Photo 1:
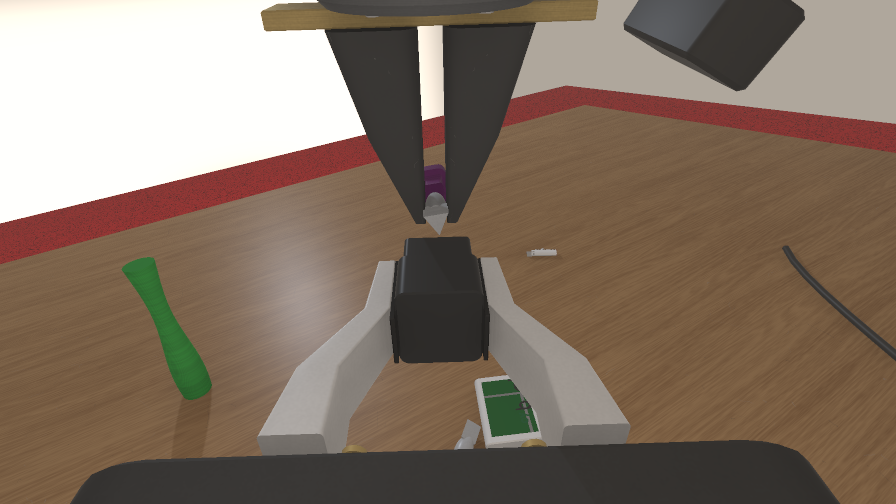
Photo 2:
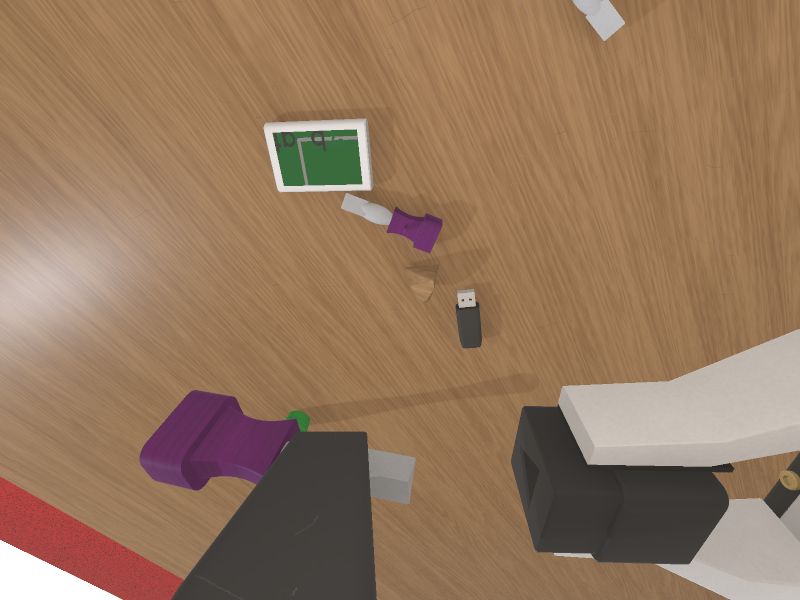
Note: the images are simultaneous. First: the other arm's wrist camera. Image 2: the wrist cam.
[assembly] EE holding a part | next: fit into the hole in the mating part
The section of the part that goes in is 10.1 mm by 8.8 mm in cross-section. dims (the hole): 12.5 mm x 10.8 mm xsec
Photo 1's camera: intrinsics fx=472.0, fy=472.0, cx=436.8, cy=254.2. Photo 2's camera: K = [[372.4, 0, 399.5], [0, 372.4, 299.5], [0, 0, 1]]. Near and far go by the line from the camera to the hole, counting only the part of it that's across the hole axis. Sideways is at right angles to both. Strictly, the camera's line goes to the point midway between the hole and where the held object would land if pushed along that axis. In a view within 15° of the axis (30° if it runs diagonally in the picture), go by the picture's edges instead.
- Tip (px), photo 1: (437, 221)
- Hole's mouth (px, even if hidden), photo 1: (438, 266)
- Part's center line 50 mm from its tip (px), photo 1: (434, 191)
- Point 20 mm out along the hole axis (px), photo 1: (437, 236)
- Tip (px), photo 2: (411, 481)
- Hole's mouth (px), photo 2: (528, 474)
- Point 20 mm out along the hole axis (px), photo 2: (442, 472)
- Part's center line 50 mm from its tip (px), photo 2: (219, 441)
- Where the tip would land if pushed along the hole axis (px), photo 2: (531, 483)
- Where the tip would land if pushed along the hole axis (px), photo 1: (438, 260)
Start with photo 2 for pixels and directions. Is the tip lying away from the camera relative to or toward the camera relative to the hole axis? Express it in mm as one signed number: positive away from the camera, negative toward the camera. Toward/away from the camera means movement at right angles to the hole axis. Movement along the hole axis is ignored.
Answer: -2
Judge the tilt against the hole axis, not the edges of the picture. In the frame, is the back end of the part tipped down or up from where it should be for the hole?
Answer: up
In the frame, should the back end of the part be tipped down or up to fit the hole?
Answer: down
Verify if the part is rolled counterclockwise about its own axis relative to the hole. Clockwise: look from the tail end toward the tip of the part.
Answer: No
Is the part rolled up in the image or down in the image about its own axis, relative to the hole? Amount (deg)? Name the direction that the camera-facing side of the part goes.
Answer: Down, 8°
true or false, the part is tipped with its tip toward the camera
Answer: true
